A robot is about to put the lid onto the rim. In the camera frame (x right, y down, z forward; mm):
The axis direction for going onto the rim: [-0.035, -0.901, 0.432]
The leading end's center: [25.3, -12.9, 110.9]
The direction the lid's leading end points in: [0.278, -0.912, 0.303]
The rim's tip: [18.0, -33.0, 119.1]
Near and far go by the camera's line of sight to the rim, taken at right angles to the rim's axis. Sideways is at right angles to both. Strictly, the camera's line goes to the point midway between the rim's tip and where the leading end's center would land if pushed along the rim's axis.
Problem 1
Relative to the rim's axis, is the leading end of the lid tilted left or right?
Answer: Right
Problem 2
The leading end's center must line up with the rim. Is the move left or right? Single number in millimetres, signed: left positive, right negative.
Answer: +6.0
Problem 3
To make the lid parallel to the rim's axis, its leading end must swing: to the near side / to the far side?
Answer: Far side
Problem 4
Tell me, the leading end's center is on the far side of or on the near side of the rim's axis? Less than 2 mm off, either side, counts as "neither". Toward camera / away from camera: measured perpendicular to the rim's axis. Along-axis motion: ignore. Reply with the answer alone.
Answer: Far side
